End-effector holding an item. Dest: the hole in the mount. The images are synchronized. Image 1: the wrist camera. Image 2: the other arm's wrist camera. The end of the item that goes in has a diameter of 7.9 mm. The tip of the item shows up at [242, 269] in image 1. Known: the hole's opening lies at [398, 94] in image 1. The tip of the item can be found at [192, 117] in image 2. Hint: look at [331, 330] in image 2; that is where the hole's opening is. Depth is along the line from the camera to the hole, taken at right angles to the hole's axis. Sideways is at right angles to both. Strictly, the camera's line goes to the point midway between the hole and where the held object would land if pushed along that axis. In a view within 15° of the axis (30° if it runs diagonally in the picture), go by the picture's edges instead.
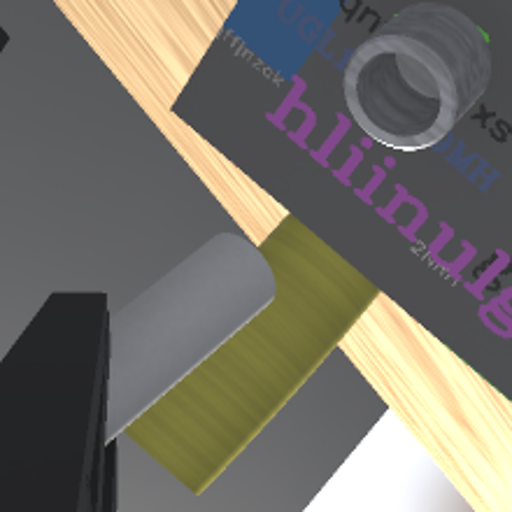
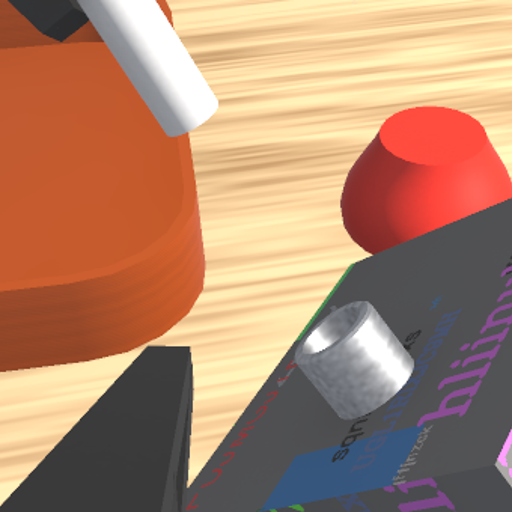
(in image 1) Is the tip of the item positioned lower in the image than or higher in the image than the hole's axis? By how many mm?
1.5 mm lower
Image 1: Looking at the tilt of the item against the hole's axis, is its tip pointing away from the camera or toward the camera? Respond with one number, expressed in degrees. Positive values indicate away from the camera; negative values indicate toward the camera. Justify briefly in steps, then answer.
If it were straight, the item would be seen about 43° from end-on
It's seen about 56° from end-on
Its tail end leans 56 - 43 = 13° away from the camera, so its tip points toward the camera
Final answer: -13
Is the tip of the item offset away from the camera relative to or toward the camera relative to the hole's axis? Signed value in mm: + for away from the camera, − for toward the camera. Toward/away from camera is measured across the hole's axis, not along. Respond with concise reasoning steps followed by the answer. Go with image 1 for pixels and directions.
Image 1: tip at [242, 269], hole at [398, 94]
Image 2: tip at [192, 117], hole at [331, 330]
Let g be the gap along the axis, d the offset away from image 1's camera, and s the offset downward in image 1
s ≈ 1.5 mm
In image 1 it looks 21.0 mm out along the axis: 0.54 g + 0.84 d - 0.01 s = 21.0
In image 2 it looks 32.4 mm out along the axis: 0.95 g - 0.25 d + 0.19 s = 32.4
Solving: g = 34.5 mm, d = 2.8 mm
Final answer: 2.8
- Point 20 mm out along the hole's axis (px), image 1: [317, 173]
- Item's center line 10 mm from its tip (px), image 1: [167, 331]
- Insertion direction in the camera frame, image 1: [0.44, -0.46, 0.77]
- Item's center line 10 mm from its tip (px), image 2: [148, 50]
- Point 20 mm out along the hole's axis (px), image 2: [243, 219]
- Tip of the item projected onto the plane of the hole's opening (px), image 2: [348, 320]
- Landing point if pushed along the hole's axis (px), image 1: [393, 119]
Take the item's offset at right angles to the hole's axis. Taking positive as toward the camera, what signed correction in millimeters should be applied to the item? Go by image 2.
-1.2 mm
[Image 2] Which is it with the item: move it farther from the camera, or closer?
Move it farther from the camera, 1.2 mm.
